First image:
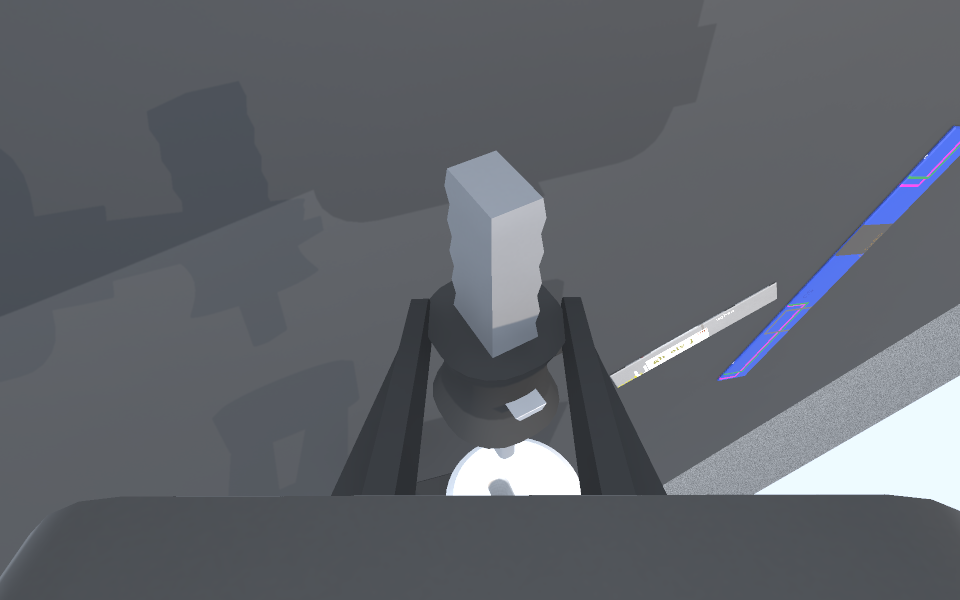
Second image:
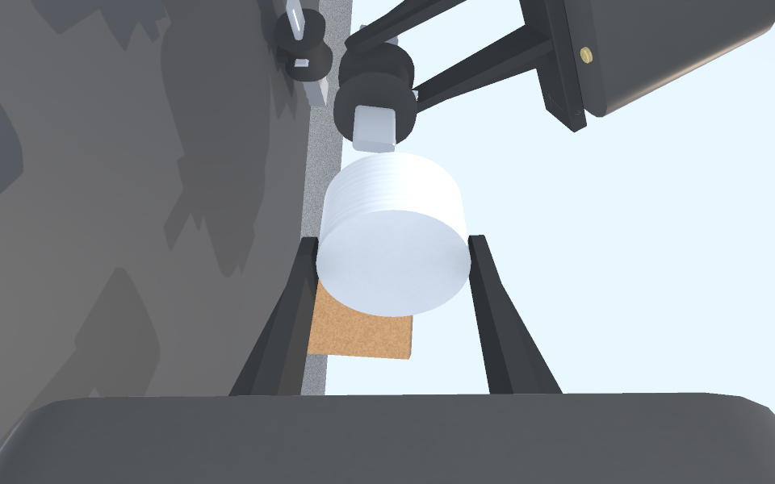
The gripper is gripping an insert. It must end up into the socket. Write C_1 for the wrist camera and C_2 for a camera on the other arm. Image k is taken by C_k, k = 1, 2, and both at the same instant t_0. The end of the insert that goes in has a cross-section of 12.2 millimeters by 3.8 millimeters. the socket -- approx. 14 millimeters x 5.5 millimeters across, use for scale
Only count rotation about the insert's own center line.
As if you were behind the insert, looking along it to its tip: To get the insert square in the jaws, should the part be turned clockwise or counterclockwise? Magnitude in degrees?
clockwise, 30°
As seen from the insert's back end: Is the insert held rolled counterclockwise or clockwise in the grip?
counterclockwise
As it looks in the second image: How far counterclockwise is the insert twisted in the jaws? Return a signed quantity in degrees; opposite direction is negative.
-30
